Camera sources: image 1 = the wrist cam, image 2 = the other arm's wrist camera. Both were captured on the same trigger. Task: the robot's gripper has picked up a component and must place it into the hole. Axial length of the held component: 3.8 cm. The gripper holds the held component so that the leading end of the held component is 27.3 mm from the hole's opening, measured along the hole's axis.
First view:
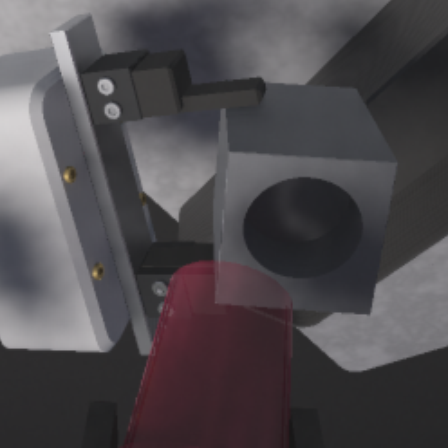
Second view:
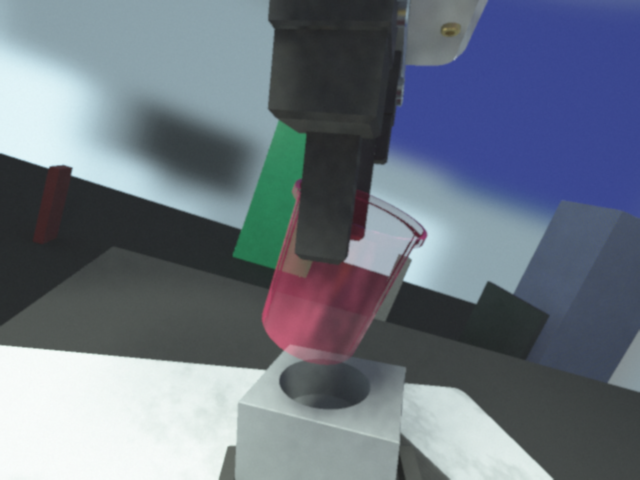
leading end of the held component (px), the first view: (230, 297)
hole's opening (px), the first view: (302, 229)
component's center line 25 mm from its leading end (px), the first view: (211, 418)
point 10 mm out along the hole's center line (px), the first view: (308, 254)
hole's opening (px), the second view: (324, 380)
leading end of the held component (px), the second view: (310, 326)
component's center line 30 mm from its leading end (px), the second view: (350, 233)
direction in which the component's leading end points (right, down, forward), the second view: [-0.34, 0.87, 0.36]
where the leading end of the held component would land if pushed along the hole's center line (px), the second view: (304, 416)
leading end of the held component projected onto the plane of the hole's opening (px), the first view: (226, 222)
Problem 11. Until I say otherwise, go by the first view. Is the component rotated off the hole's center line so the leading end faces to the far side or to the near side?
near side
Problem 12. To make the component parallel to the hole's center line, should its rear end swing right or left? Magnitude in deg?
right, 13.1°
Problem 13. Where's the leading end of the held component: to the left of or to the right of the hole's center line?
left
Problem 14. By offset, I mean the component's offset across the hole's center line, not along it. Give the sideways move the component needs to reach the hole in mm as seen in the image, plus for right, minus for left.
+19.9 mm
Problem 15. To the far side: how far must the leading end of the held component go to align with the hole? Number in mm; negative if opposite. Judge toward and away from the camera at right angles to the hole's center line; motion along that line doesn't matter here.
5.0
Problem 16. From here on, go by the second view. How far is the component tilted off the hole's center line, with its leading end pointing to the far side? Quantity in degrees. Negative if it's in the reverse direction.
14.2
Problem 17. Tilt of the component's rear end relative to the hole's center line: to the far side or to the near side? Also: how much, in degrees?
near side, 14.2°
